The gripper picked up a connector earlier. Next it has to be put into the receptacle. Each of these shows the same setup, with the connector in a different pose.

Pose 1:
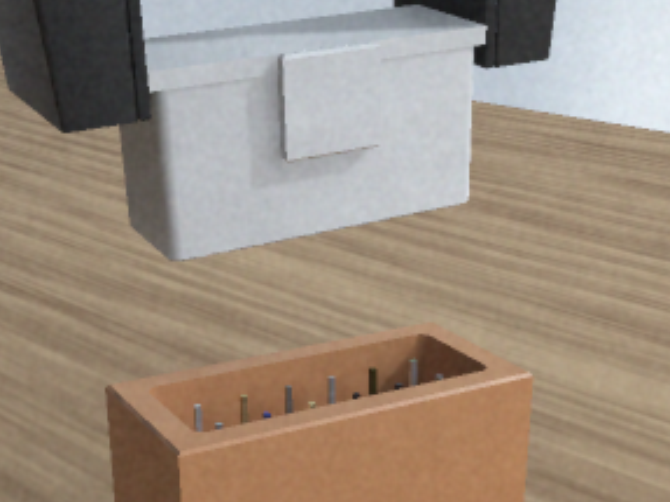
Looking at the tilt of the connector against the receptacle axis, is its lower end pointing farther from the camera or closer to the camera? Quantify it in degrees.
farther, 5 degrees

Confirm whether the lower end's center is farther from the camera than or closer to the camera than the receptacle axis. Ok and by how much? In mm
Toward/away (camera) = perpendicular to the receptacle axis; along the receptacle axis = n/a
farther, 8 mm

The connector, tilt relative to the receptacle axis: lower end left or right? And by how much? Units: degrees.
right, 1 degree

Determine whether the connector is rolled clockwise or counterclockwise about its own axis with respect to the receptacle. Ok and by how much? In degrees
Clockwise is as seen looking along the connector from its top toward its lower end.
clockwise, 2 degrees

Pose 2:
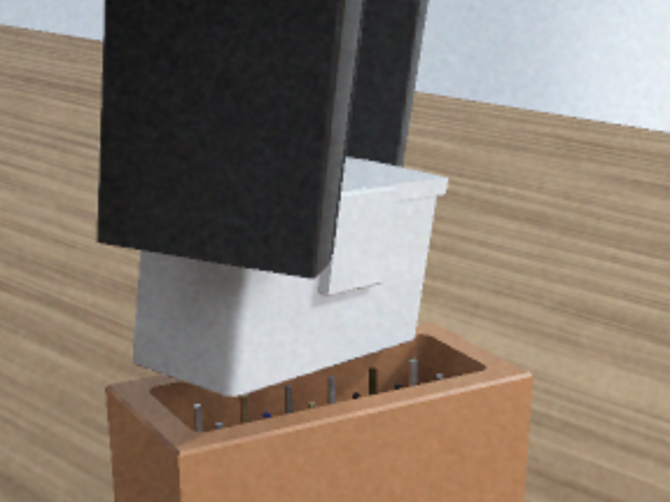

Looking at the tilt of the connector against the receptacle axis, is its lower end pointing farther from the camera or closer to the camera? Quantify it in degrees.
closer, 4 degrees

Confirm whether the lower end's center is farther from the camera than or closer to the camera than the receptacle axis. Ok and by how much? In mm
0 mm

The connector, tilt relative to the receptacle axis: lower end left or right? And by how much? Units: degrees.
left, 7 degrees

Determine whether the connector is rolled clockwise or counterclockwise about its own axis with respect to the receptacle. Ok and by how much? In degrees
counterclockwise, 27 degrees

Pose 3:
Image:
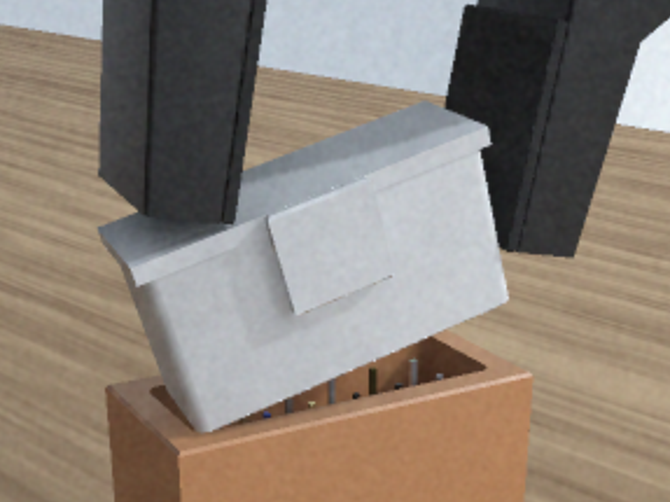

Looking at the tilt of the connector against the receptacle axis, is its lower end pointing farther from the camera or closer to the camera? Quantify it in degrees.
farther, 7 degrees

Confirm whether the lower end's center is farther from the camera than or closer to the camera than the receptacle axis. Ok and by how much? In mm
closer, 4 mm

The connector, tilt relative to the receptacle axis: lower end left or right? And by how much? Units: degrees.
right, 14 degrees

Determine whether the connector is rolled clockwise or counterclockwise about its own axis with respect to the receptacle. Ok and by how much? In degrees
clockwise, 7 degrees
